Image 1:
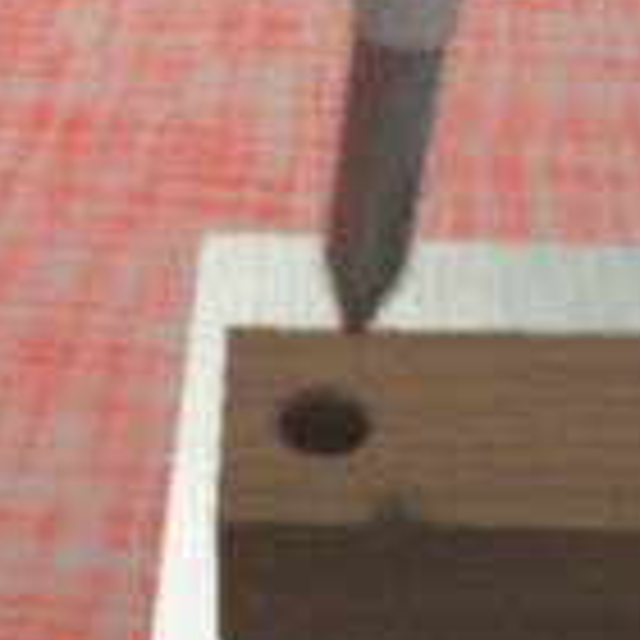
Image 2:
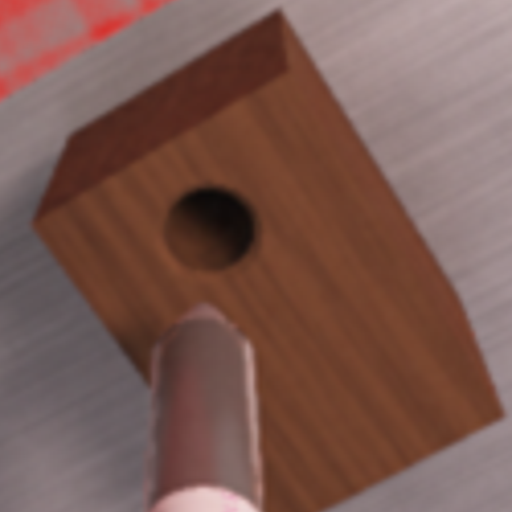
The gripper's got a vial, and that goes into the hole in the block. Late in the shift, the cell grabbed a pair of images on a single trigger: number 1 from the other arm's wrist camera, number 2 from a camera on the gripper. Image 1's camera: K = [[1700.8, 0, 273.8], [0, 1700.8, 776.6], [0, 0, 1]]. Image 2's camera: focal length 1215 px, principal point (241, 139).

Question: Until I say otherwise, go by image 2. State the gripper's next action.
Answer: Tilt the vial's rear end 2.0° to the left and 4.7° toward the viewer, pivoting on its tip. Move the vial 5.0 mm toward the viewer. Then slide it straight in.
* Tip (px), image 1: (353, 333)
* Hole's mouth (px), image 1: (324, 421)
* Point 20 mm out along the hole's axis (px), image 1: (328, 318)
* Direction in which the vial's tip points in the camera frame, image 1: [-0.09, 0.62, 0.78]
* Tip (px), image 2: (202, 312)
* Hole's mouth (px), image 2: (208, 233)
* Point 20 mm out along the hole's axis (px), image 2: (205, 285)
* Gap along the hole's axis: 19.5 mm
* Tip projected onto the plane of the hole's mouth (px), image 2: (206, 260)
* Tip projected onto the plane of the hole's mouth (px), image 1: (348, 433)
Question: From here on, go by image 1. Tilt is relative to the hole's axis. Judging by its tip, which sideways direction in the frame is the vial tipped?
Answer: Left
